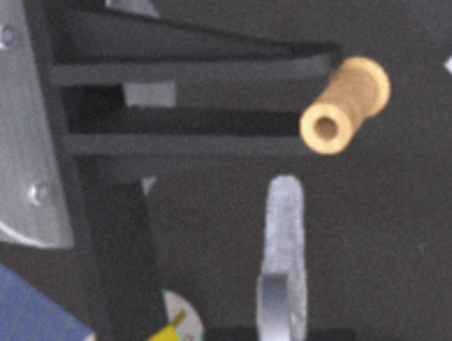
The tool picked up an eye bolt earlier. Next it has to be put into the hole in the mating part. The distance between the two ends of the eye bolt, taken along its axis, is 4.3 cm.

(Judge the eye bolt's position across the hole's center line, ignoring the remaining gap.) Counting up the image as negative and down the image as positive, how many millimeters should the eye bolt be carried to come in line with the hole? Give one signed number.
+5.9 mm
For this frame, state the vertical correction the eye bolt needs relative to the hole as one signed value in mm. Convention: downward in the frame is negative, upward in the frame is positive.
-5.9 mm
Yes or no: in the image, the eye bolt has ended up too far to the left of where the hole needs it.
No
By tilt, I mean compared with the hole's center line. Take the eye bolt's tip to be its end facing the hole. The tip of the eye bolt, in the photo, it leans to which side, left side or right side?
left
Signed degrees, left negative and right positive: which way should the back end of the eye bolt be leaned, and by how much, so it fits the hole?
-16°
